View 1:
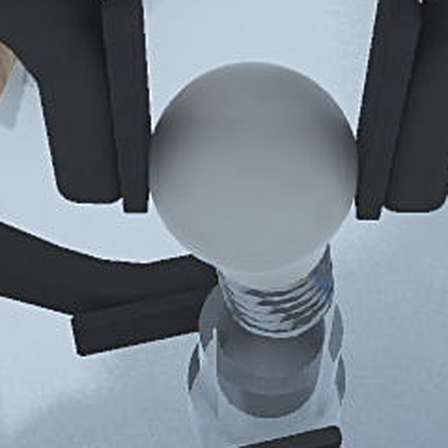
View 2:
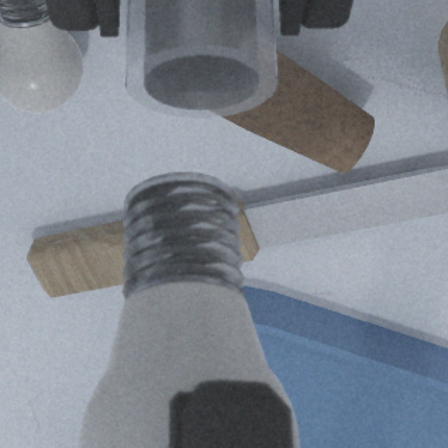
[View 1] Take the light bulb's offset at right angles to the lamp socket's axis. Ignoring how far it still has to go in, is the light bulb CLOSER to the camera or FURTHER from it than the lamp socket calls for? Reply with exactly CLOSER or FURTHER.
CLOSER
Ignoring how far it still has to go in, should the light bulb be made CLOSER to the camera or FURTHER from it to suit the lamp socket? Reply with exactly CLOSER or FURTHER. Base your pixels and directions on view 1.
FURTHER
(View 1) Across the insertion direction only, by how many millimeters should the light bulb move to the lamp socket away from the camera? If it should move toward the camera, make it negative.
+2.3 mm
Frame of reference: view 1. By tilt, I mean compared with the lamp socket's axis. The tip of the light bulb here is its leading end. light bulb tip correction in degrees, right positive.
-8
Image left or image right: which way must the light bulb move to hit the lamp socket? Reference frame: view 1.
Image left
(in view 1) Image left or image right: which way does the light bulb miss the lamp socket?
Image right
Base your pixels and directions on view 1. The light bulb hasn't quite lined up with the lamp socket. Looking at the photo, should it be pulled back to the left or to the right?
It should be pulled back to the left.
